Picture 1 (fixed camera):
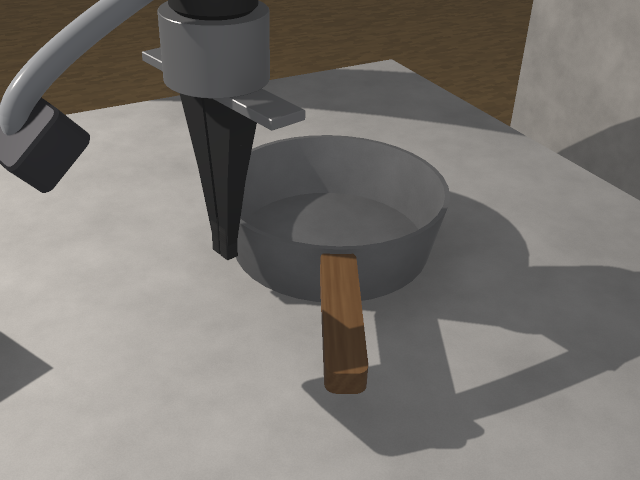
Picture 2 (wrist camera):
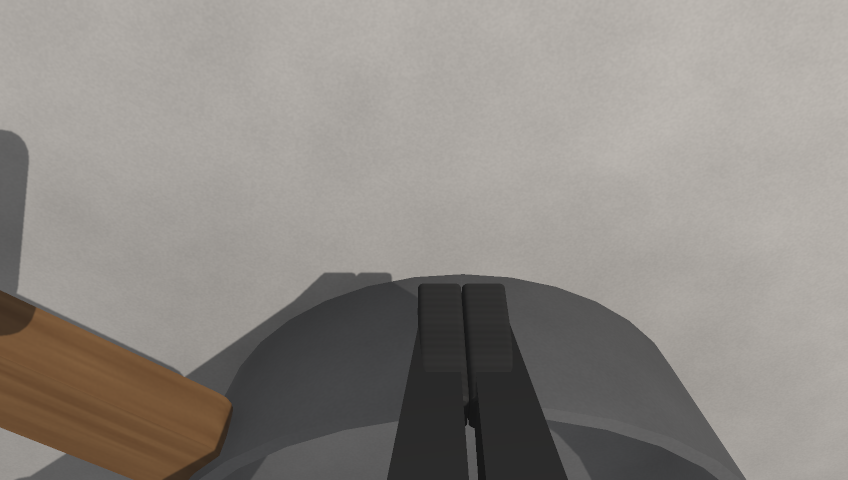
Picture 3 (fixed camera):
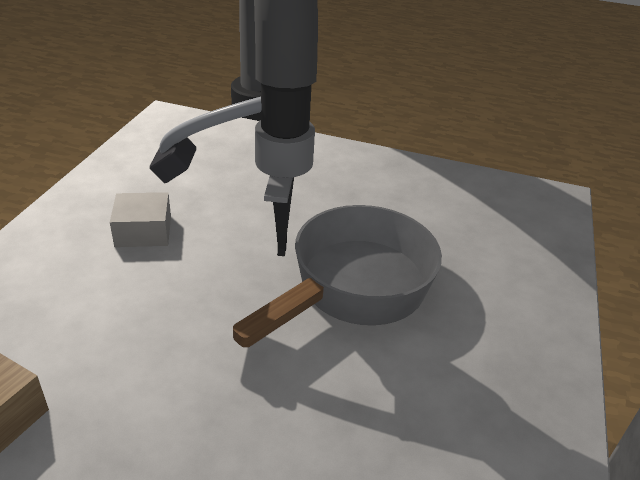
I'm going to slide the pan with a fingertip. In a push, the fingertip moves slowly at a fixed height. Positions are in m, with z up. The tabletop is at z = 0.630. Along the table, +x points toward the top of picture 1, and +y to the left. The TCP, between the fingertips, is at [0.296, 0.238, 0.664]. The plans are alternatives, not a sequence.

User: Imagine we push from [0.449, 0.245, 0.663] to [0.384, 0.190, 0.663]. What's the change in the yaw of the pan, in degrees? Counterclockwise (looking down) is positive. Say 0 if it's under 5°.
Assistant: 0

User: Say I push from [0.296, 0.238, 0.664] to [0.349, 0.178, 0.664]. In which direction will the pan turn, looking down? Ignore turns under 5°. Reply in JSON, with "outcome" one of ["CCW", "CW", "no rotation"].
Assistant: {"outcome": "no rotation"}
